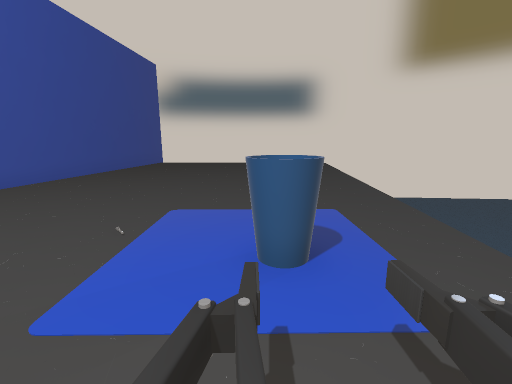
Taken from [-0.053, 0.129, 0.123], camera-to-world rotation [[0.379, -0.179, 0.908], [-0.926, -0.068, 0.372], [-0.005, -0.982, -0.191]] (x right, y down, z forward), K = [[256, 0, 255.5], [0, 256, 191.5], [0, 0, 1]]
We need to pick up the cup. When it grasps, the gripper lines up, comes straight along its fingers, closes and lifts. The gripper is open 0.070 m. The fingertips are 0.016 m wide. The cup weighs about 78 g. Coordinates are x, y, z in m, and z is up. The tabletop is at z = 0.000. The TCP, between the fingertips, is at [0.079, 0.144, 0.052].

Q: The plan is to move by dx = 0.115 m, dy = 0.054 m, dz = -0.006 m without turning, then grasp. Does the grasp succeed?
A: Yes.

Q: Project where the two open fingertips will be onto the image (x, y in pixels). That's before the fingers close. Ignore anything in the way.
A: [250, 218] and [318, 217]

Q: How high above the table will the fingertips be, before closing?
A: 0.046 m

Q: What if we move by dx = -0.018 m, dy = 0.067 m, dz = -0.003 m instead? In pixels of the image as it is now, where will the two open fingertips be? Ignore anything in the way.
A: [138, 273] and [259, 272]

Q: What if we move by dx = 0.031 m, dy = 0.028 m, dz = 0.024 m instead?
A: [236, 213] and [339, 212]

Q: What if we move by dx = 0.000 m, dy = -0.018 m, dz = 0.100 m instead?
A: [294, 74] and [451, 74]

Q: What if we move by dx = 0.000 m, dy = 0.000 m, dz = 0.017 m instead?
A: [258, 246] and [389, 245]

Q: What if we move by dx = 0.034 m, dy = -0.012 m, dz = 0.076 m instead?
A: [298, 133] and [416, 132]

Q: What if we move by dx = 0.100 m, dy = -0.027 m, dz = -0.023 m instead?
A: [329, 251] and [408, 250]

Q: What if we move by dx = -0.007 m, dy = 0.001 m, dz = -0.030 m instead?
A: [252, 332] and [380, 330]
